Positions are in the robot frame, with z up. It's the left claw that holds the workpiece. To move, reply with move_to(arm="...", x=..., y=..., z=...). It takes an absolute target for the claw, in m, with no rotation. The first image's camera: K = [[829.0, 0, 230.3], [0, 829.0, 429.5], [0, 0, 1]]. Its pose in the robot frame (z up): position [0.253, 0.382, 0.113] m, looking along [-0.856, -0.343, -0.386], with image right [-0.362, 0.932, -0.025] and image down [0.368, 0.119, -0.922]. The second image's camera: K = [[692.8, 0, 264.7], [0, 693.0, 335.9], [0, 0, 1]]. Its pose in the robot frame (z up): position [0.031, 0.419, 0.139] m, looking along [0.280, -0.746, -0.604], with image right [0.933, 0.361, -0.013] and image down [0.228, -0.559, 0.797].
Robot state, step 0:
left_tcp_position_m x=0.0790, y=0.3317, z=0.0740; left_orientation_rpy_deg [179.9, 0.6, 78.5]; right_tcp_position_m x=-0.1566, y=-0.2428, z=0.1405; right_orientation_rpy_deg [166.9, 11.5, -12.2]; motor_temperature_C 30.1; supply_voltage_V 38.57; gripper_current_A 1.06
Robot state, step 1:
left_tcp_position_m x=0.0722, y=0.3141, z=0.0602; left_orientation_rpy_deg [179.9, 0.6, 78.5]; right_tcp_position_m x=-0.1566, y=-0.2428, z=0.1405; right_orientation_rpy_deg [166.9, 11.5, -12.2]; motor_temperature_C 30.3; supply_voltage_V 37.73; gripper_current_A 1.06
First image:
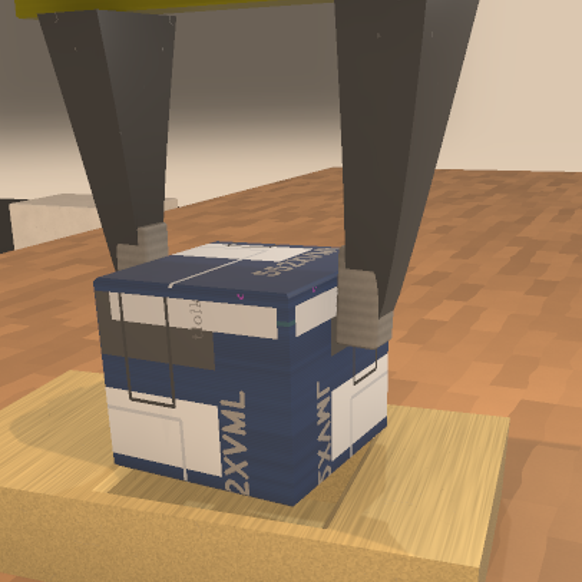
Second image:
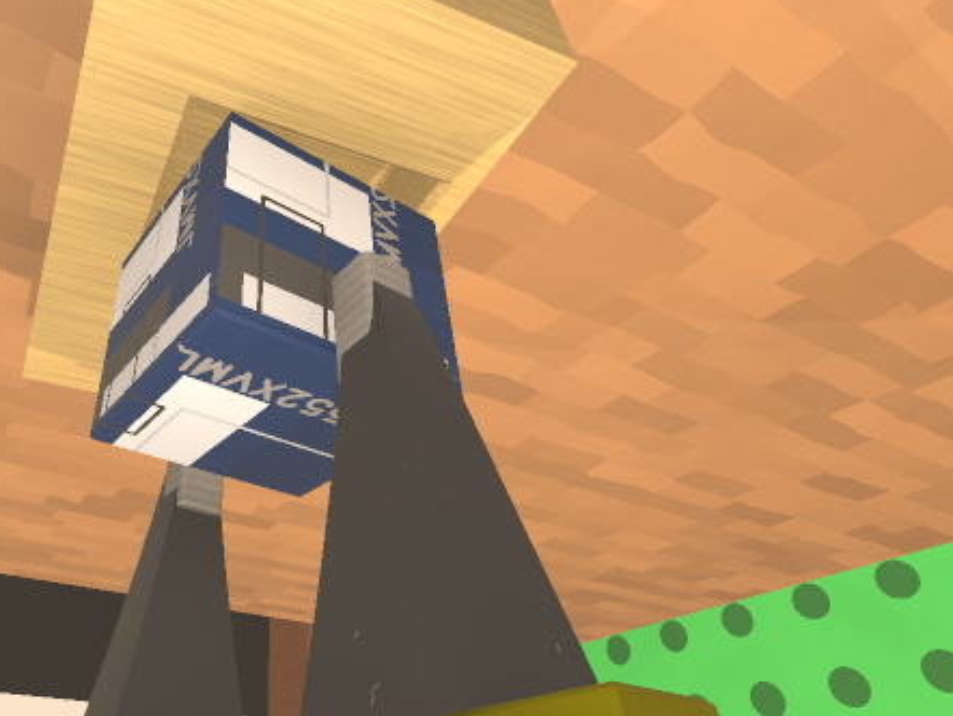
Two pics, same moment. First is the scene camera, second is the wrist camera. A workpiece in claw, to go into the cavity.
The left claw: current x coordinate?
0.0722
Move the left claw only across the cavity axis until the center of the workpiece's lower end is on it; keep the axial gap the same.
move_to(arm="left", x=0.0736, y=0.3125, z=0.0602)
